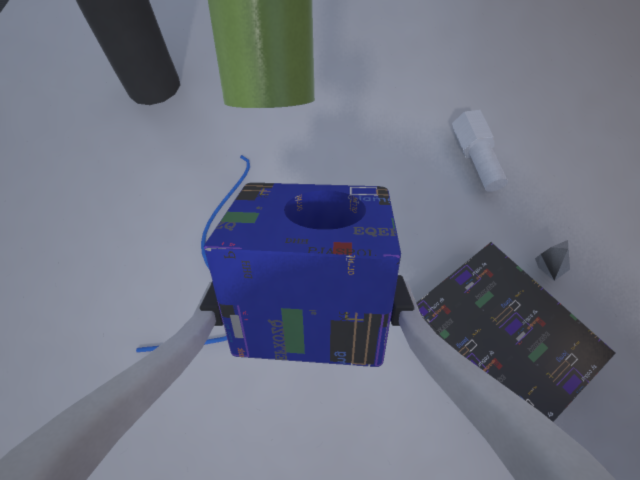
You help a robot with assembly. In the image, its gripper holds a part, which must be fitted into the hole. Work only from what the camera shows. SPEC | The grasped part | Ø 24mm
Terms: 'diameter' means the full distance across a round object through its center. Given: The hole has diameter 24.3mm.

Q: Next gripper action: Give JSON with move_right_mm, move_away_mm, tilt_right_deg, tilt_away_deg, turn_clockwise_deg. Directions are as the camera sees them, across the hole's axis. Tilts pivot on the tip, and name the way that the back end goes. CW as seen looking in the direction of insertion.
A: {"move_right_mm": 14.1, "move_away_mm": -8.3, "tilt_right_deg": 0, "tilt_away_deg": -3, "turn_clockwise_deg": 0}
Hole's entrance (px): (325, 208)
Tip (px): (270, 100)
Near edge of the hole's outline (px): (328, 229)
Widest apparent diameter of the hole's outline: 82 px
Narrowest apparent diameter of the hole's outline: 39 px
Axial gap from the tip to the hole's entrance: 29 mm
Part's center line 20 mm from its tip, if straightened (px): (262, 9)
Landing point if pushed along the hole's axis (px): (278, 197)
